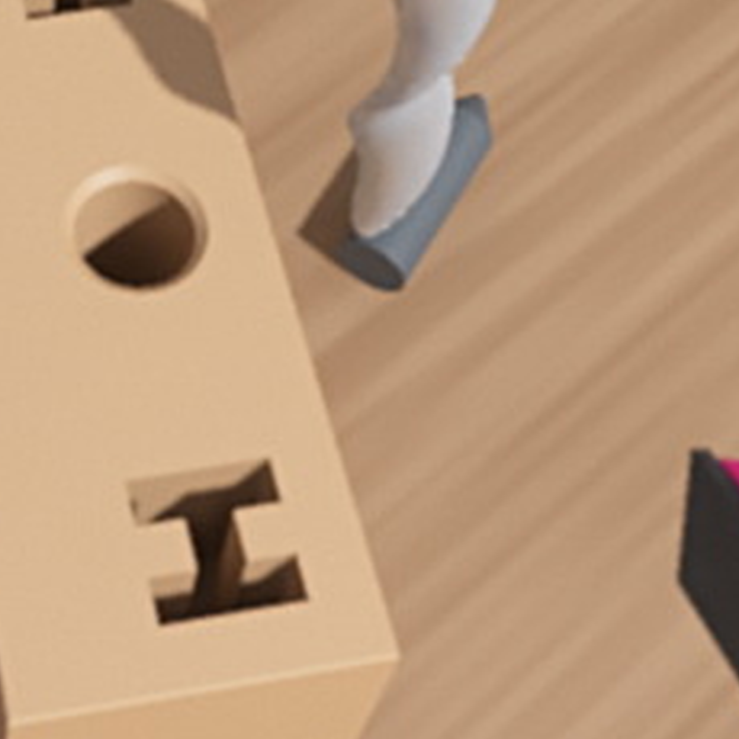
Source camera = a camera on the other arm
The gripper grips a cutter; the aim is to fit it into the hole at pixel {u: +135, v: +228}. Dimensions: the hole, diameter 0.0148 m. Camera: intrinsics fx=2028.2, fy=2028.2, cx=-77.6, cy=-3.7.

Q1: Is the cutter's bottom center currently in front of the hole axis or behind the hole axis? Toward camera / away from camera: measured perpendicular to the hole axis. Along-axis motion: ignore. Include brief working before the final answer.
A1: Bottom at x=376, y=196, hole at x=135, y=228
Gap along the axis ≈ 3.0 mm
Pushed straight in, it lands at x=372, y=209
Its miss has a component of 72.3 px away from the viewer
Scale that way ≈ 7.2 px/mm
Offset = 72.3 / 7.2 = 10.0 mm
So: behind
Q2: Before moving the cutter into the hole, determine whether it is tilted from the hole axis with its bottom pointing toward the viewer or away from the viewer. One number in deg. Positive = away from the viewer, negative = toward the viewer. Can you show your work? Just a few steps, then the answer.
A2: If it were straight, the cutter would be seen about 32° from end-on
It's seen about 32° from end-on
Its top leans 32 - 32 = 0°
So: 0
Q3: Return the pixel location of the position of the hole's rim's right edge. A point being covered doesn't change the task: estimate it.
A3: x=196, y=242
